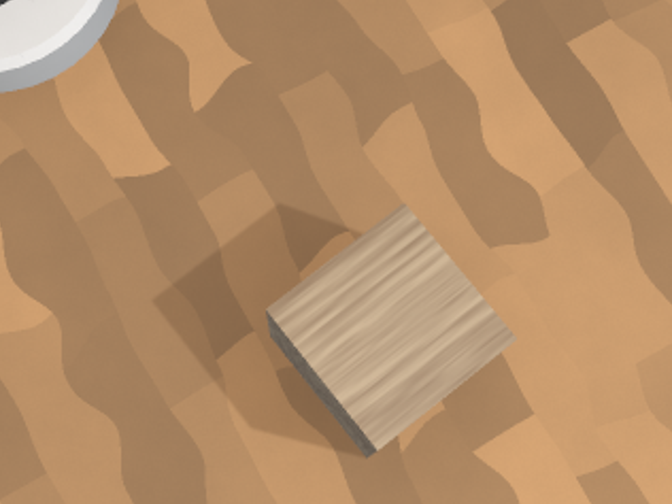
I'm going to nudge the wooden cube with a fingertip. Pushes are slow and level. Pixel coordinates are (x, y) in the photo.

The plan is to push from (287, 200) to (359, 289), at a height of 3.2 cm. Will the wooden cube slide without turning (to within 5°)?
Yes.
